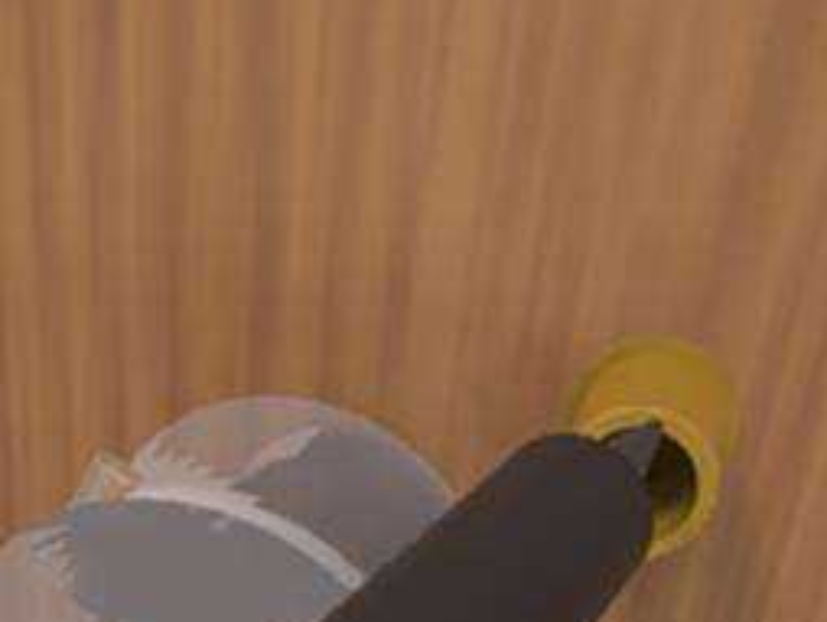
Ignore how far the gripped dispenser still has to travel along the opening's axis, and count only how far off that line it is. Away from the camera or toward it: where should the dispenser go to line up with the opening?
Away from it
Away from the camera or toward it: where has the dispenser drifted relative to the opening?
Toward it
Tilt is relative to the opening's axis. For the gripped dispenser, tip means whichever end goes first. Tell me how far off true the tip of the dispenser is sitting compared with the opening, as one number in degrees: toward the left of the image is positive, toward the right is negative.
-13°
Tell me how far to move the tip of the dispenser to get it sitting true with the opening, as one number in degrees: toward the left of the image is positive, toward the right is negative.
13°
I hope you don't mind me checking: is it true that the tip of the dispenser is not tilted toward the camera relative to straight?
No
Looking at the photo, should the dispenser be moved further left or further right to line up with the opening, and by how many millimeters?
Further left, 1 mm
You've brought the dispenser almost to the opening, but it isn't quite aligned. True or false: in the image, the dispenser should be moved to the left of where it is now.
True
